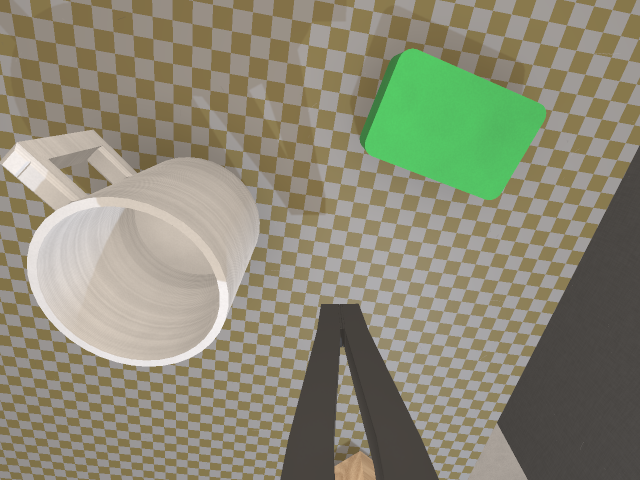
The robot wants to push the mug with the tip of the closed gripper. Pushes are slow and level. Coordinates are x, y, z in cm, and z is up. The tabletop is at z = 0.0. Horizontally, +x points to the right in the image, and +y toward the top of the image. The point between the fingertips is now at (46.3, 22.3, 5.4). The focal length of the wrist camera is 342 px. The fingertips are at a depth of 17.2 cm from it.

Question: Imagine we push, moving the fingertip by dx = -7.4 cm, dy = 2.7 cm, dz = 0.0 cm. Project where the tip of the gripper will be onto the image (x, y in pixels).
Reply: (184, 266)

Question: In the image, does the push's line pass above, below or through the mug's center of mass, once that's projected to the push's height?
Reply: Through it

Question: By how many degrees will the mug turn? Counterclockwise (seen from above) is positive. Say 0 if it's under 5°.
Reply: 0

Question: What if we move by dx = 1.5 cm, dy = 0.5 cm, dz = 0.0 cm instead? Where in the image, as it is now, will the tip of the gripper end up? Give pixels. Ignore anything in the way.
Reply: (370, 304)

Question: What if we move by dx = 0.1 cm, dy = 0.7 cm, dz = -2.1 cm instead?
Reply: (339, 279)

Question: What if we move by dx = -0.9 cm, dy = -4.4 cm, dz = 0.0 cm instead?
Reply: (321, 378)

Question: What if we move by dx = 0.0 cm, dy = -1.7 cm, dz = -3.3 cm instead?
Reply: (335, 304)
